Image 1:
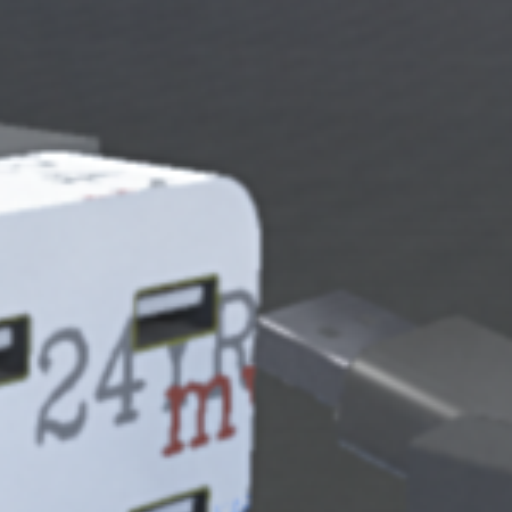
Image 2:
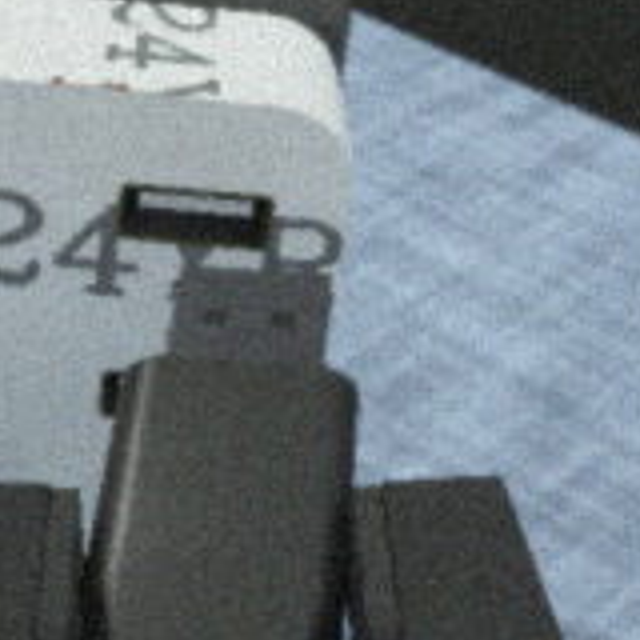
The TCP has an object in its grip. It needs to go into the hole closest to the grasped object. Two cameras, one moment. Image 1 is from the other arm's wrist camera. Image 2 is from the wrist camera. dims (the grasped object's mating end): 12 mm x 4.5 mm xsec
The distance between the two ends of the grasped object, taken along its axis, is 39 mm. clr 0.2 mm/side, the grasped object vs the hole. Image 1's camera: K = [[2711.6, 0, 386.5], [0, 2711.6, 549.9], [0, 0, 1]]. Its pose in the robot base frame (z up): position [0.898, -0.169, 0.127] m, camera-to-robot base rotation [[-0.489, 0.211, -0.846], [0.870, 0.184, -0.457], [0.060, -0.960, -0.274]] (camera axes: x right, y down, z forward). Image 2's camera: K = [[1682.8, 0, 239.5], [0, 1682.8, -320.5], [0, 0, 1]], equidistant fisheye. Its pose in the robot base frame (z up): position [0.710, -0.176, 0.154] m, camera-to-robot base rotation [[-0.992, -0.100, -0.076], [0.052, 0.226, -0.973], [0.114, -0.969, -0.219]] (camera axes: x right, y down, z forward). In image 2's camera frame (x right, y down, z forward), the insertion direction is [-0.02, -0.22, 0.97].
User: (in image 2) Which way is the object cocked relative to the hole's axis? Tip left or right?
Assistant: Right
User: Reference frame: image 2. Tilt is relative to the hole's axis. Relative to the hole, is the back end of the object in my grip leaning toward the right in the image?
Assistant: No
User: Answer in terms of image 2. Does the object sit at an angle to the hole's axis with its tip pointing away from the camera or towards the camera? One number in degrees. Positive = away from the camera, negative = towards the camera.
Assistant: -12.3
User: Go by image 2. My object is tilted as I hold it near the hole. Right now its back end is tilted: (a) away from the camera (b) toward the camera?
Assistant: a
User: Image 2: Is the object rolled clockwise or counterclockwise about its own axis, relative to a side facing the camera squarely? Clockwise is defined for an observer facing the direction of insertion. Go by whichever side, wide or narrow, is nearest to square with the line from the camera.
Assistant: Counterclockwise
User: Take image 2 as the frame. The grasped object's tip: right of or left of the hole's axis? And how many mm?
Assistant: Right, 5 mm
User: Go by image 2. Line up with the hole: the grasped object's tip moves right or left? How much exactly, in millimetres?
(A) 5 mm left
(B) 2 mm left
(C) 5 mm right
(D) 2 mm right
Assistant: A
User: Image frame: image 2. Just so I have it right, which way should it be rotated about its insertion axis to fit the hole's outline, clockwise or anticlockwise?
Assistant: Clockwise
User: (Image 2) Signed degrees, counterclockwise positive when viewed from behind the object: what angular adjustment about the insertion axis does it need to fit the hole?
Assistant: -6.6
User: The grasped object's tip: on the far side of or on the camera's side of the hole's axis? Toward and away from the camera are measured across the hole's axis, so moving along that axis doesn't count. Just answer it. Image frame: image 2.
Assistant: Far side
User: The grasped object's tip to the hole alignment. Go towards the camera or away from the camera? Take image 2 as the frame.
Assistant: Towards
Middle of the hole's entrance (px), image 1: [176, 312]
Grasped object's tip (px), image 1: [295, 324]
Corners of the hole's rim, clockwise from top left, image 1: [135, 293], [217, 276], [215, 330], [134, 350]
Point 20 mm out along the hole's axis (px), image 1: [368, 347]
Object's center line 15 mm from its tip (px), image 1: [425, 391]
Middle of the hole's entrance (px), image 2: [195, 217]
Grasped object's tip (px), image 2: [256, 286]
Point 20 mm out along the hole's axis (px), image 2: [194, 354]
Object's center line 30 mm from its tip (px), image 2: [215, 591]
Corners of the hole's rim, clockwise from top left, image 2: [124, 186], [271, 199], [264, 248], [119, 235]
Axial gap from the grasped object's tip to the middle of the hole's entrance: 9 mm
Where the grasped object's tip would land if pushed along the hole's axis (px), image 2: [252, 226]
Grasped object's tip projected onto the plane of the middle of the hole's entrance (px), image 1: [208, 309]
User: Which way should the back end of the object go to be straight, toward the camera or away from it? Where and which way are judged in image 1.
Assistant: Away from the camera, by 2.4°.
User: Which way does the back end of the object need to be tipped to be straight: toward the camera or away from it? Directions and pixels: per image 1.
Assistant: The back end needs to be tipped away from the camera.
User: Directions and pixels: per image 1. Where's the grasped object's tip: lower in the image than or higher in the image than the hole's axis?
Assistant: Higher
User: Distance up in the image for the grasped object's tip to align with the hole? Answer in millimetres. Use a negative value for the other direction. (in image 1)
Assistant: -1
